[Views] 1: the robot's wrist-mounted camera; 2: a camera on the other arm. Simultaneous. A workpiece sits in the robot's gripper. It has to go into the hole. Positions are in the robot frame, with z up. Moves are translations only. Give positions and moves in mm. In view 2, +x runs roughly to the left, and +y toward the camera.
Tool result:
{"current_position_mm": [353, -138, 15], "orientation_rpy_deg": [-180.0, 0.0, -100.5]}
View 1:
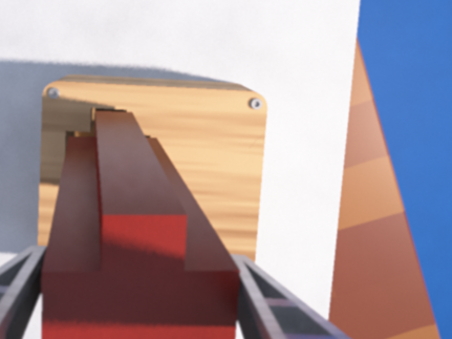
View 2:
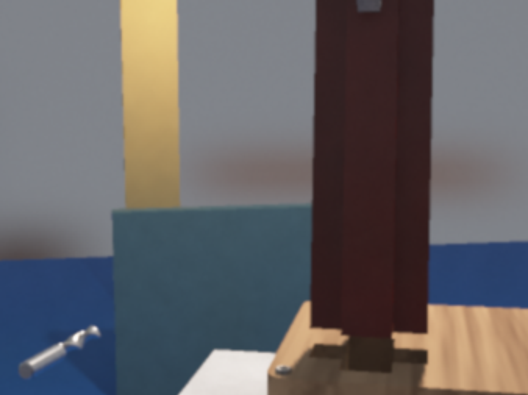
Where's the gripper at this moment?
[353, -138, 15]
